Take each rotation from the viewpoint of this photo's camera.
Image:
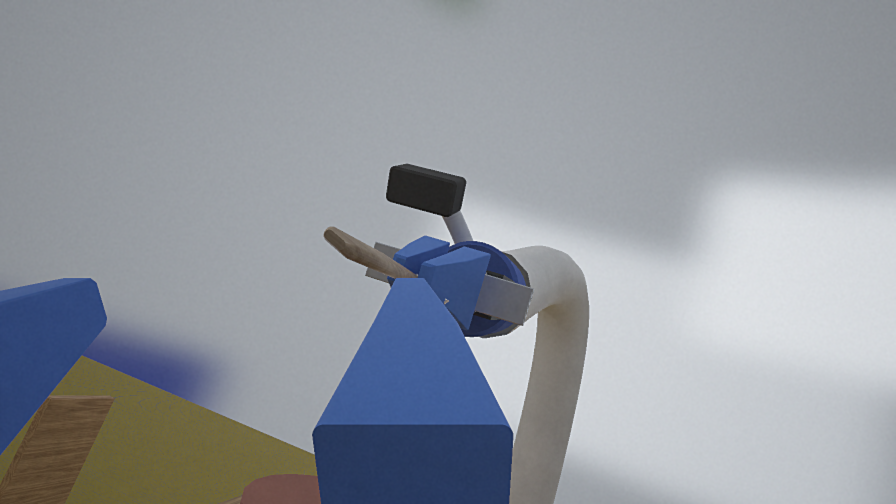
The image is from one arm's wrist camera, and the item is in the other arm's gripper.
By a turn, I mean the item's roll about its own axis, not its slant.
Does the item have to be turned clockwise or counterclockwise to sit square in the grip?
Counterclockwise
